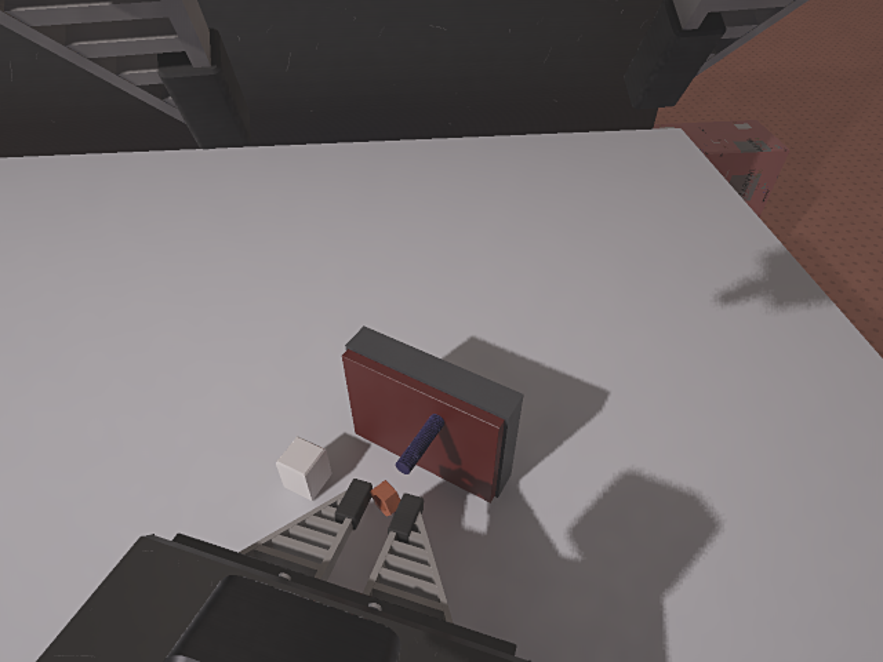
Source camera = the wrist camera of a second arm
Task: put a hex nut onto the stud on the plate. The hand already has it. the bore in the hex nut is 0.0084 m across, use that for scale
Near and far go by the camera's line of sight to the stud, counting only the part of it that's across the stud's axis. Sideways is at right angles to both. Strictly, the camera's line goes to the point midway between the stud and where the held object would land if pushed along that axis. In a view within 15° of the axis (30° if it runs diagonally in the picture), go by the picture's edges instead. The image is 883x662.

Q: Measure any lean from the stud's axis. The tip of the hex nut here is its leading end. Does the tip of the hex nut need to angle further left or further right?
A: Further left
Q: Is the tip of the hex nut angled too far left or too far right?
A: Too far right
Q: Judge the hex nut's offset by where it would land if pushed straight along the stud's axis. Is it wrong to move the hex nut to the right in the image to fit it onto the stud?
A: Yes
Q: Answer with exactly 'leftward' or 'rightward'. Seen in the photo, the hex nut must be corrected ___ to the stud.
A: leftward
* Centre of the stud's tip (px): [402, 468]
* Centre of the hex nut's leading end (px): [392, 493]
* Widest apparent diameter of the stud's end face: 17 px
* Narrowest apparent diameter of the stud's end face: 8 px
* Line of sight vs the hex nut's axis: 73 degrees
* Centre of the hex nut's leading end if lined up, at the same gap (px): [386, 490]
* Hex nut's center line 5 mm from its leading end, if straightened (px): [385, 502]
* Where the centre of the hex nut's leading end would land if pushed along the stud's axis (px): [407, 471]
